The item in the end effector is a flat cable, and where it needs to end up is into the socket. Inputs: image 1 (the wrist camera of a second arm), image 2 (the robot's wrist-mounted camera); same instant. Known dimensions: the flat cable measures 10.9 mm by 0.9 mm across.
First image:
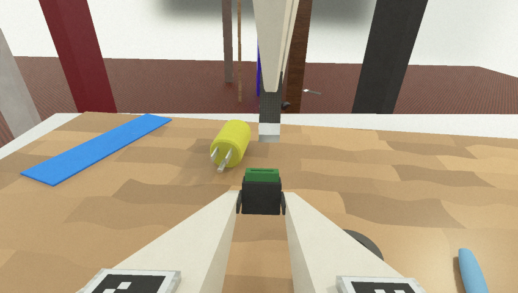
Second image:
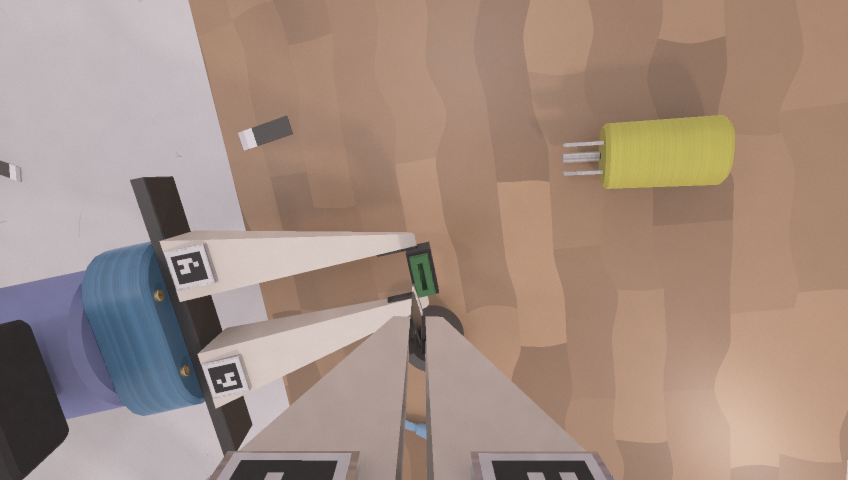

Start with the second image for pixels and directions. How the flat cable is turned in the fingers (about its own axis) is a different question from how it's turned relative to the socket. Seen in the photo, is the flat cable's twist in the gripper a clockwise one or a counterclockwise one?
It's a counterclockwise twist.
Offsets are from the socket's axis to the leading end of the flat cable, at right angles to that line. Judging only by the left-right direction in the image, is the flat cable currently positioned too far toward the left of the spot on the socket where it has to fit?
Yes
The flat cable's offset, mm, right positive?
-2 mm
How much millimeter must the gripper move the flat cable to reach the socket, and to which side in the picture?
2 mm to the right
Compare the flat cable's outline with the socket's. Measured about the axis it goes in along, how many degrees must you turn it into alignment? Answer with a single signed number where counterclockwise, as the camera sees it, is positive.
-5 degrees
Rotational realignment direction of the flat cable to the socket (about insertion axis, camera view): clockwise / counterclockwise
clockwise
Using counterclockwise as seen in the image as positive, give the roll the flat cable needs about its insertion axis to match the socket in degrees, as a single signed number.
-5
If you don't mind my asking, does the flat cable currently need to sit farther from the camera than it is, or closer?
closer
